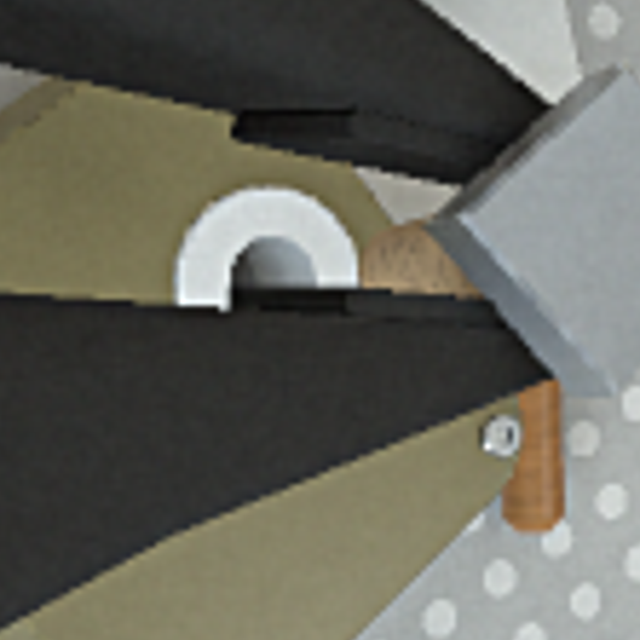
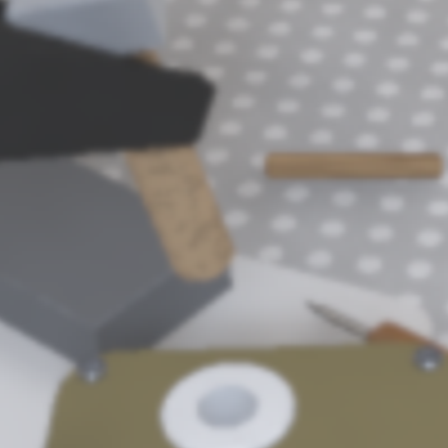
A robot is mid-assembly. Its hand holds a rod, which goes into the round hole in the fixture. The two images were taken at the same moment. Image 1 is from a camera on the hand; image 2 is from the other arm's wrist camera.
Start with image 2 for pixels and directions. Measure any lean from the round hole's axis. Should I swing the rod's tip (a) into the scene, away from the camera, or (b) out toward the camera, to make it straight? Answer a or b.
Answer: b
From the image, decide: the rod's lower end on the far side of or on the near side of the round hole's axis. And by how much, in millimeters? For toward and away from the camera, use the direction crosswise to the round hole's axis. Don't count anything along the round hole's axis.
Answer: 0.0 mm
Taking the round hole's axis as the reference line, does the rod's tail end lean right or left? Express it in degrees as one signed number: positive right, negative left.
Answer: -10
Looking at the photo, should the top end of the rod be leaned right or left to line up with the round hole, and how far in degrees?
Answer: Right, 10°
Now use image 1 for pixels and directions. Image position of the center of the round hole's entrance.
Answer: (273, 280)
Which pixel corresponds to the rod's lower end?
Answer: (406, 273)
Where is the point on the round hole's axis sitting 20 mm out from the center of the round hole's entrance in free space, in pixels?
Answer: (357, 275)
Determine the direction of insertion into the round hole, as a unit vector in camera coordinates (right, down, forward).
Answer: [-0.63, 0.03, 0.78]
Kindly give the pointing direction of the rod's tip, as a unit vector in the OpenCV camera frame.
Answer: [-0.47, 0.06, 0.88]
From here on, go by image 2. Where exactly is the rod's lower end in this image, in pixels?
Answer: (203, 256)
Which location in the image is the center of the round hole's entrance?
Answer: (227, 406)
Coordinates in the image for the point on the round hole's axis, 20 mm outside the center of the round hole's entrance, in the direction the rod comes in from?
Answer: (211, 309)
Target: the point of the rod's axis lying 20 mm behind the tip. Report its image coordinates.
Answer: (162, 158)
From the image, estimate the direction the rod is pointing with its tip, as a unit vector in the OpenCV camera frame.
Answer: [0.13, 0.61, 0.78]
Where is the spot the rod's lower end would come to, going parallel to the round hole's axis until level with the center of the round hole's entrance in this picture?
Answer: (228, 406)
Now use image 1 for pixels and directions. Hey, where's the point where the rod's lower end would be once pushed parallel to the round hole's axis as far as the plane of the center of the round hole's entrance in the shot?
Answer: (274, 281)
